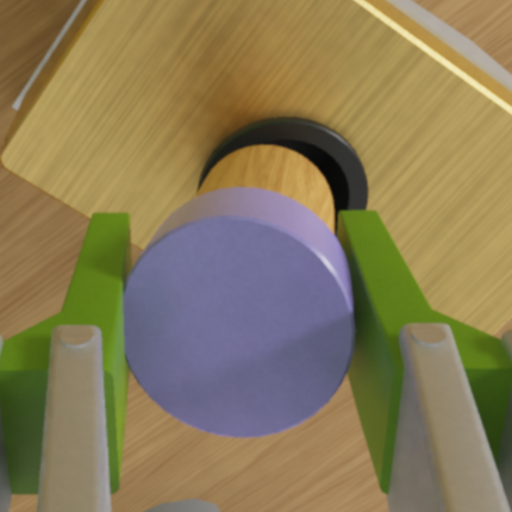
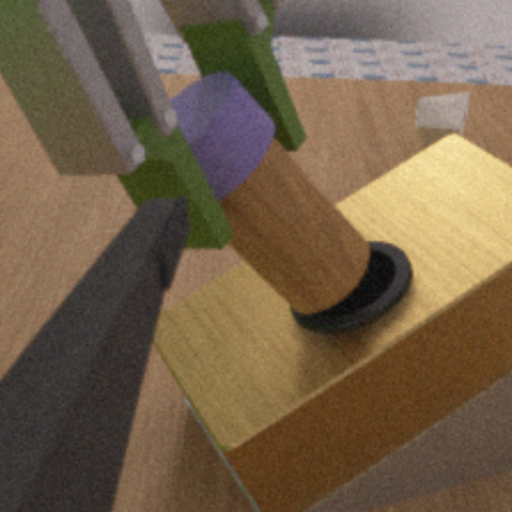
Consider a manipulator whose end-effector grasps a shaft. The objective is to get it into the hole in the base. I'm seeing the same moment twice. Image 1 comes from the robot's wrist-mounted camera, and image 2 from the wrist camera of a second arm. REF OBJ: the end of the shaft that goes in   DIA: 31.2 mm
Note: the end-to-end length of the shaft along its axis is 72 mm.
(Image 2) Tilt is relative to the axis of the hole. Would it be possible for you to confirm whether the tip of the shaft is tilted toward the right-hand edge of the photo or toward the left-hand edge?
It is tilted toward the right-hand edge.
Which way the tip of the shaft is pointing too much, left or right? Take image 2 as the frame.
It points too much to the right.
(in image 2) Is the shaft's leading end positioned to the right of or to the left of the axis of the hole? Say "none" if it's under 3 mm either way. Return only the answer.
left
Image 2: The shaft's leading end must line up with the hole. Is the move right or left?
right
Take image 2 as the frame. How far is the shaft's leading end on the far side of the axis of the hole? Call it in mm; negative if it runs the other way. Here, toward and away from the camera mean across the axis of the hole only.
-3
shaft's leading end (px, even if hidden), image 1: (265, 208)
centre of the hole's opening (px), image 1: (282, 200)
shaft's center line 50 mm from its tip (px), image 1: (246, 282)
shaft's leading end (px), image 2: (331, 276)
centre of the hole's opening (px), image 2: (348, 282)
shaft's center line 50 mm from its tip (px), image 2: (230, 170)
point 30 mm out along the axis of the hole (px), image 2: (314, 208)
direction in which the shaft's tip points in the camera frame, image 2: [0.56, 0.65, 0.52]
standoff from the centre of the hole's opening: 6 mm
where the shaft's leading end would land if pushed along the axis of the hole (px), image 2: (339, 292)
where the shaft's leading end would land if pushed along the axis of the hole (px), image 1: (263, 196)
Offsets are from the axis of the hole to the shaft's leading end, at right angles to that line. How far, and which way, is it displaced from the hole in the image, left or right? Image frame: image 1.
4 mm left
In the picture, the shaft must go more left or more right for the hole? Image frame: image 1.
More right
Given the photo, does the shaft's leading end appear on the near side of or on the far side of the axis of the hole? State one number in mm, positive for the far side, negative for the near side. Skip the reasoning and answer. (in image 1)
-2
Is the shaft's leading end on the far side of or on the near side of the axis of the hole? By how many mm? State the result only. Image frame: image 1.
near side, 2 mm
